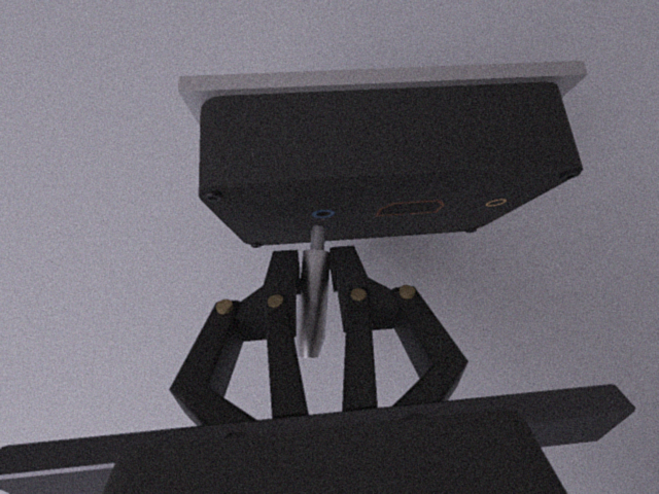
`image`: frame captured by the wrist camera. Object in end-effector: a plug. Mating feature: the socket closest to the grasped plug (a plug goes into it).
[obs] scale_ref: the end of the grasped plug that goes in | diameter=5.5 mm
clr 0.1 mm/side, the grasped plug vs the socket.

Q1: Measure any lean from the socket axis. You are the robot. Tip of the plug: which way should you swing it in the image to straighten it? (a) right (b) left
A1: b
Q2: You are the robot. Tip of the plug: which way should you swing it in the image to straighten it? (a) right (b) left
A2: b
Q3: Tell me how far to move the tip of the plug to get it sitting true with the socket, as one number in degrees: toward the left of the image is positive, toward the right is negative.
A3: 8°
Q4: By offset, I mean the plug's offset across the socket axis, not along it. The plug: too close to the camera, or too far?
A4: Too far
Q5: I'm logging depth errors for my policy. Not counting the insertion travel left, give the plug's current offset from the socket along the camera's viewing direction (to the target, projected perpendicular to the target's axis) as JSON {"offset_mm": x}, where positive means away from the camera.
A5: {"offset_mm": 4}
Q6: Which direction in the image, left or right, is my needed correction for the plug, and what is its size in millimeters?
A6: Right, 2 mm
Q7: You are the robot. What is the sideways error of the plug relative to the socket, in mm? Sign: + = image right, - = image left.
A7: -2 mm
